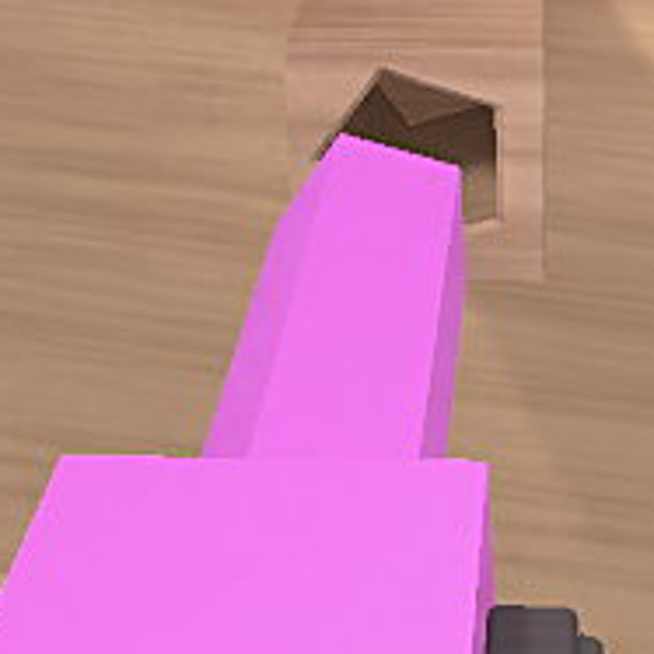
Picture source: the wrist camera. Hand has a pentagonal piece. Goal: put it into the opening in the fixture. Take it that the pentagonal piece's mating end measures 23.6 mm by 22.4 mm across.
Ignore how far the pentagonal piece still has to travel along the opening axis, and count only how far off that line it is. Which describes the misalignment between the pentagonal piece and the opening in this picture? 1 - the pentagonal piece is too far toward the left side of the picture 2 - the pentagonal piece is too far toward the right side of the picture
1
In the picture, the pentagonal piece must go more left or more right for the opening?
More right
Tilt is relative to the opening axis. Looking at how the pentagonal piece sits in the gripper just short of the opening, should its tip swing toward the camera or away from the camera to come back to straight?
Its tip should swing 2° away from the camera.
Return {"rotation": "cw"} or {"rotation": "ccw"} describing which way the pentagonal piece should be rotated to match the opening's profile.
{"rotation": "cw"}
